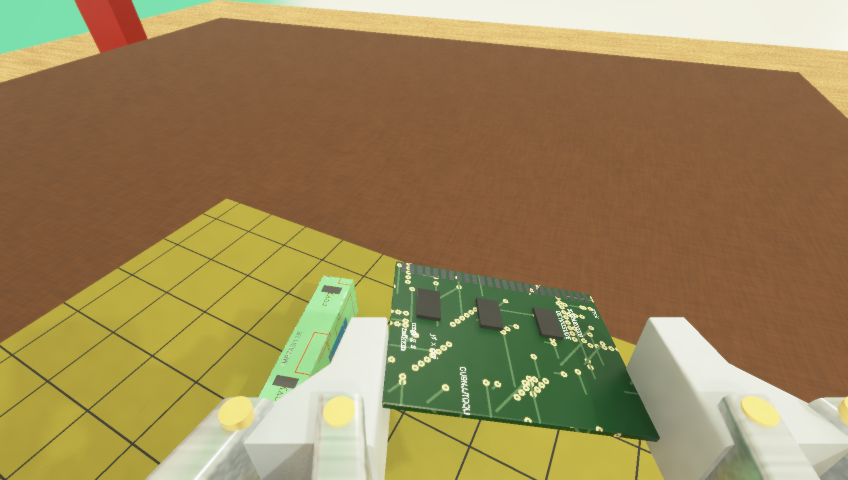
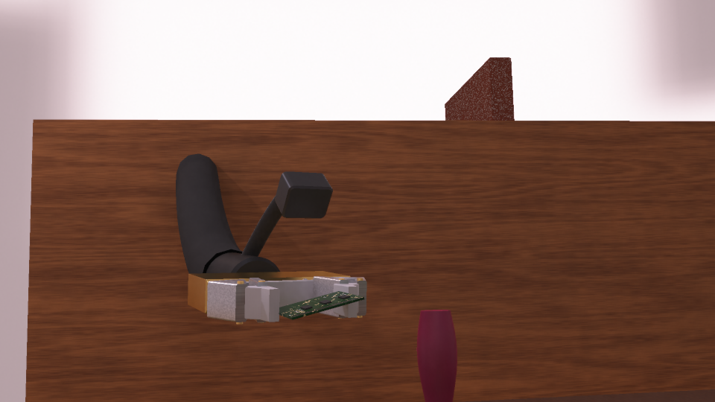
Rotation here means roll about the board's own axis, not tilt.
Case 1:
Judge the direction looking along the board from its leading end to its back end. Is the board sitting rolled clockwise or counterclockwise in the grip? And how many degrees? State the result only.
12 degrees counterclockwise
